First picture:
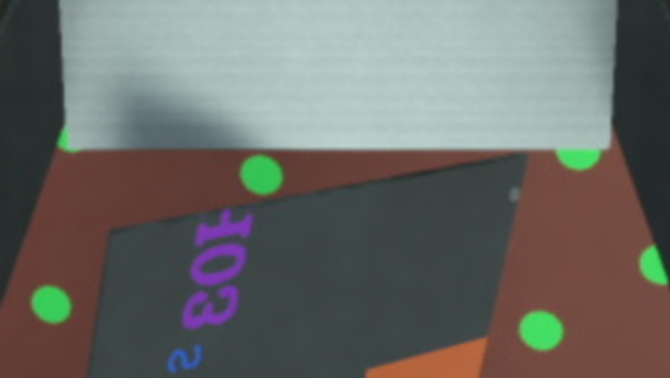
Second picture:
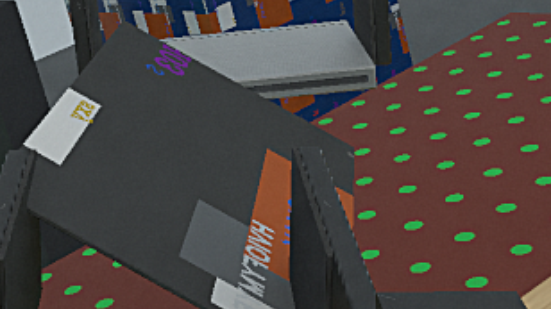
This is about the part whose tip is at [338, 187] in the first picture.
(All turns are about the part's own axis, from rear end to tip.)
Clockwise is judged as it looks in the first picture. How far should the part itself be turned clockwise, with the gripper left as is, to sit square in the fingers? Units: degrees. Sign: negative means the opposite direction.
+28
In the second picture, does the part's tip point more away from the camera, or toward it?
away
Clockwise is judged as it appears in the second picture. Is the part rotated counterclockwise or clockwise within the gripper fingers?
clockwise
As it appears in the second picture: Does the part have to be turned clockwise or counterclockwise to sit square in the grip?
counterclockwise
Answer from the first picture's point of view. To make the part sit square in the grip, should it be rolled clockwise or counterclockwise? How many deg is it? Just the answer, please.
28° clockwise
